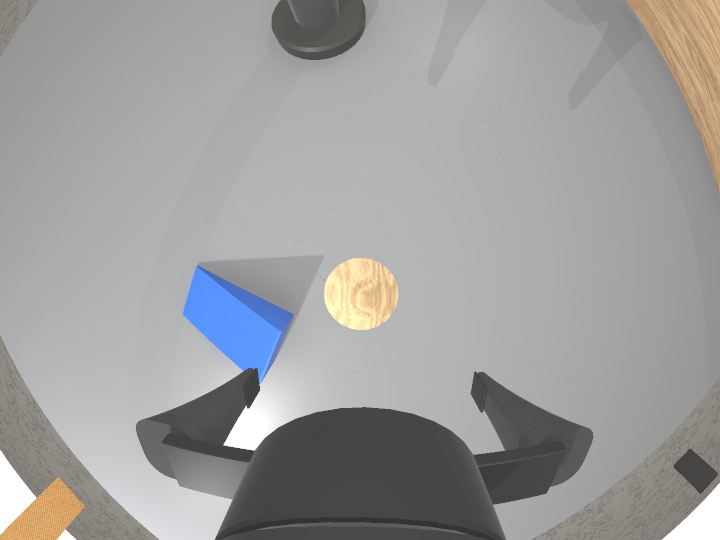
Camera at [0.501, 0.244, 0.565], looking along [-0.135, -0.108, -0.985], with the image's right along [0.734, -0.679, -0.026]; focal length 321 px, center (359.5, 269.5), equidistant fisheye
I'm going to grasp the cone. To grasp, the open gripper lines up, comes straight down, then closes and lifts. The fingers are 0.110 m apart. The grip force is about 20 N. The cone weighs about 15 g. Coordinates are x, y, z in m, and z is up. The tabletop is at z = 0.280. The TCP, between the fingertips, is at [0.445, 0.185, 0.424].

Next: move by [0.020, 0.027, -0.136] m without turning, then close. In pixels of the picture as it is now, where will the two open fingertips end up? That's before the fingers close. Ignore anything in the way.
[301, 270] and [425, 272]

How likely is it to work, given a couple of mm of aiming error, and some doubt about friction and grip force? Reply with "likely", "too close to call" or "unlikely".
unlikely

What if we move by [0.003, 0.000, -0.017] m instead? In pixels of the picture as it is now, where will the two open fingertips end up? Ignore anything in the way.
[271, 362] and [468, 364]

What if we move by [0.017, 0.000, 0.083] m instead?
[210, 481] and [583, 470]

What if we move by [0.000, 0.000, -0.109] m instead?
[300, 315] and [433, 317]

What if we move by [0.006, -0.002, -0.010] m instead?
[273, 366] and [476, 368]
